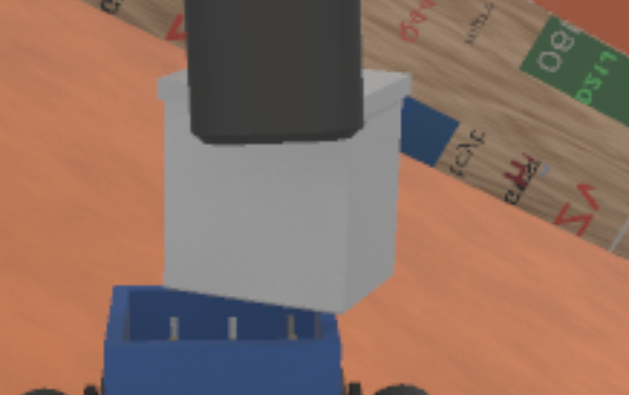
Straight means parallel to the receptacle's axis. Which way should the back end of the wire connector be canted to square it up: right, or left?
It should be canted left.
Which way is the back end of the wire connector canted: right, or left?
It's canted right.
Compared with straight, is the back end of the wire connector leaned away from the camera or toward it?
Away from the camera
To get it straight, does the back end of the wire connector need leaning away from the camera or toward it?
Toward the camera
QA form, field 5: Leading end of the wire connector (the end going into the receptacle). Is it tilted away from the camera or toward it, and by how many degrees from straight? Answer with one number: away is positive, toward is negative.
-2°
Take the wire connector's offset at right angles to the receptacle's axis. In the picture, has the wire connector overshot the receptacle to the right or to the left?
It has overshot to the right.
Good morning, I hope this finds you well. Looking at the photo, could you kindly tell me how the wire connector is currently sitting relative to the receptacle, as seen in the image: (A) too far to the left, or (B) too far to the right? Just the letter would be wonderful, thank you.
B
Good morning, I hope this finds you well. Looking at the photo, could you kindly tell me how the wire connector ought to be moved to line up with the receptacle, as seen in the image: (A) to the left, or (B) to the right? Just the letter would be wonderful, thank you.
A
